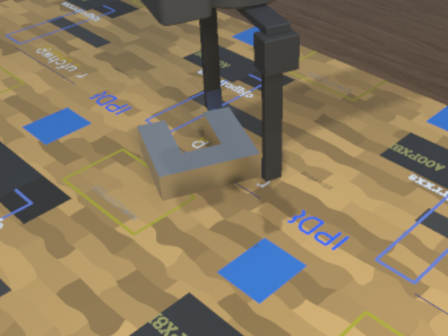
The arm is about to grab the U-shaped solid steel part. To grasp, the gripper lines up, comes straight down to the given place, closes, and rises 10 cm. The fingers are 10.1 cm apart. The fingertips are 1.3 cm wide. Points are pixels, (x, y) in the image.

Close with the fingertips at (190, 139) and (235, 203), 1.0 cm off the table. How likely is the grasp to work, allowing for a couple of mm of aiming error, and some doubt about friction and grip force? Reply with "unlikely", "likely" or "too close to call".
likely
